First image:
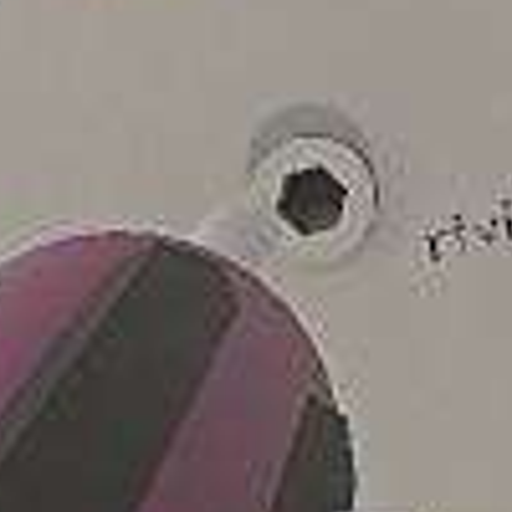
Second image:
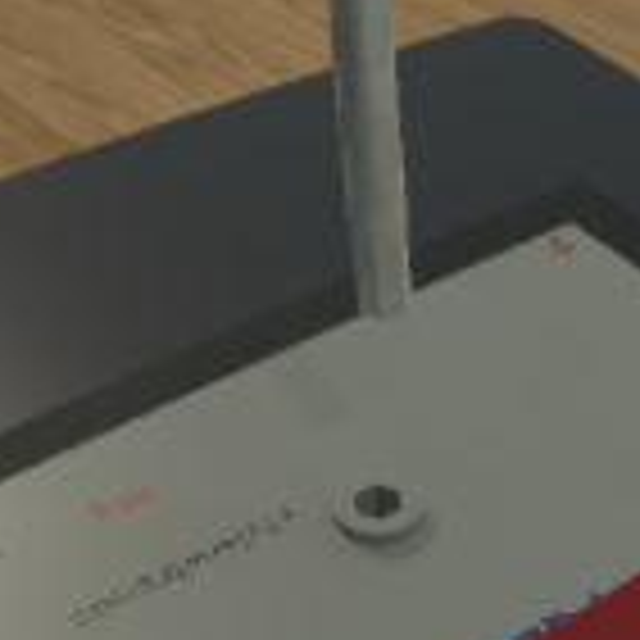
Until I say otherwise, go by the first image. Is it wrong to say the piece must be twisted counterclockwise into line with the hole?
No
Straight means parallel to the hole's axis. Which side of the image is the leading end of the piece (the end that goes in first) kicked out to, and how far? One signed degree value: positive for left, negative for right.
3°
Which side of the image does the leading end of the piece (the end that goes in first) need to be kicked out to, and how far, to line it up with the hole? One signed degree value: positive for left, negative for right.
-3°
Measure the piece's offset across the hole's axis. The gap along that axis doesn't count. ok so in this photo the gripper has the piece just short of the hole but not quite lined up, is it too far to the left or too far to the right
too far to the left
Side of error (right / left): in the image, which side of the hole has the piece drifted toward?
Left
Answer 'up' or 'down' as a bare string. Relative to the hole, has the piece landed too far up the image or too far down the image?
up
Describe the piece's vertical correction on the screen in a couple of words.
Move it down
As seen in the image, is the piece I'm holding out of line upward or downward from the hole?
upward
